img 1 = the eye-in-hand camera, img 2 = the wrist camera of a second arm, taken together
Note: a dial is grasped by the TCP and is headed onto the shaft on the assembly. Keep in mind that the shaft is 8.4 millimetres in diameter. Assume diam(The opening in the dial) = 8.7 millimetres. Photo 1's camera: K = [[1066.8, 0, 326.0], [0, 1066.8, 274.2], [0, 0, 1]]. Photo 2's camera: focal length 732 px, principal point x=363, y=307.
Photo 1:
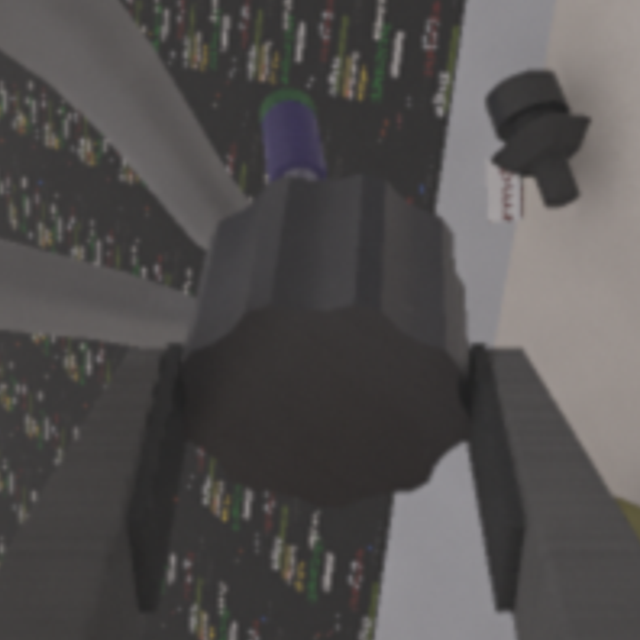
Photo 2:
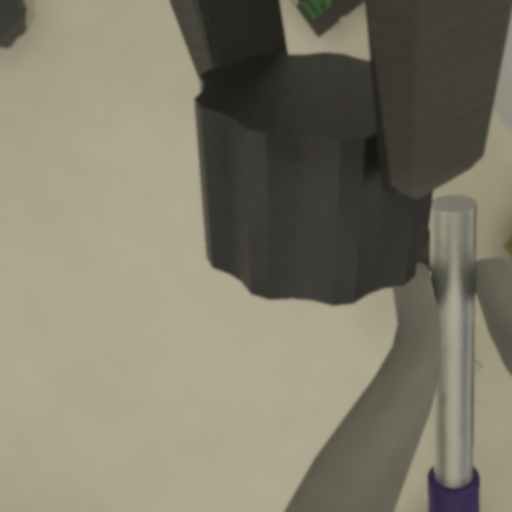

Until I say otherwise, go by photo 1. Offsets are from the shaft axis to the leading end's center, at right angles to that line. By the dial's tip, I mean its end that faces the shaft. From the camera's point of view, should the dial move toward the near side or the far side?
Toward the far side.

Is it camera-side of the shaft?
Yes.

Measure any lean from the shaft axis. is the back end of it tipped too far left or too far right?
left

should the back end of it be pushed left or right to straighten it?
right
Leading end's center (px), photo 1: x=334, y=277
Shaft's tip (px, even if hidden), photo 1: x=334, y=426
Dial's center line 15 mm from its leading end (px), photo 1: x=327, y=358
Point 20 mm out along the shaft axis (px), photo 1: x=351, y=536
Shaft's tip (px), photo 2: x=452, y=203
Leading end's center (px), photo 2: x=316, y=243
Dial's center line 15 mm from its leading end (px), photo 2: x=318, y=151
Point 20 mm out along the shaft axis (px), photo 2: x=452, y=89
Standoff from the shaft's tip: 3 mm
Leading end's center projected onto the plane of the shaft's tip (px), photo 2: x=318, y=261
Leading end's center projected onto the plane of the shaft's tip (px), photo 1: x=331, y=262

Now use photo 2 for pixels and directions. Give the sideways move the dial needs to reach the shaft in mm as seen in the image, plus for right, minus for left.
+23 mm
